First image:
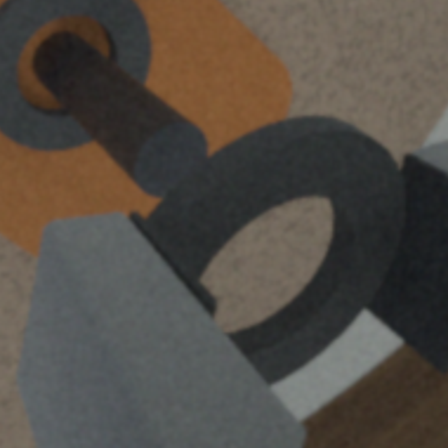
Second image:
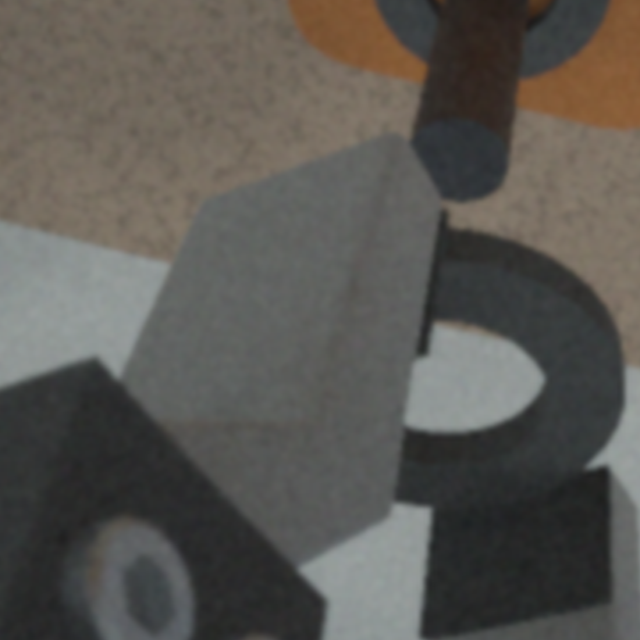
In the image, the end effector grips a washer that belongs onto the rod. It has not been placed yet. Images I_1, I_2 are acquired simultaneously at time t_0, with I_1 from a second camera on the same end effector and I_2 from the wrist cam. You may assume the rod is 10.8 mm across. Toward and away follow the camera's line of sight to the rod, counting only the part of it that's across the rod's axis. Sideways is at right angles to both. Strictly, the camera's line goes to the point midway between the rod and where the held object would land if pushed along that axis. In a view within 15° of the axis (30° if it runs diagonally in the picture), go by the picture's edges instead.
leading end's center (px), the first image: (256, 260)
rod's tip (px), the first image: (172, 160)
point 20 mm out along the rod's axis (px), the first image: (251, 232)
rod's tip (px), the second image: (457, 162)
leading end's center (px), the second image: (441, 363)
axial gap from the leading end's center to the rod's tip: 25.7 mm
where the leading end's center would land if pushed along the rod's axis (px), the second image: (467, 183)
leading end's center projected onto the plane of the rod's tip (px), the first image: (152, 161)
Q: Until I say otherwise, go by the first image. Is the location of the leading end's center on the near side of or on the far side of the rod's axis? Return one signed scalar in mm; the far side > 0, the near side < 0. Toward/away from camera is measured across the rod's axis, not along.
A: -2.4
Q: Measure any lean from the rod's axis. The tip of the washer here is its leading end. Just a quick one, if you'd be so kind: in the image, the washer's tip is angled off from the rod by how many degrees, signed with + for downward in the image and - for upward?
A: -3°
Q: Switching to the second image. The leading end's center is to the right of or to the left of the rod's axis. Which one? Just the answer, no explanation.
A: right
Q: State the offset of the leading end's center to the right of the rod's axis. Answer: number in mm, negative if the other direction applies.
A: +1.3
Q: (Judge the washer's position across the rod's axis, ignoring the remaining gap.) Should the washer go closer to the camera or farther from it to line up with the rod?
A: Closer
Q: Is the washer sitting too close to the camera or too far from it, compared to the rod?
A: Too far
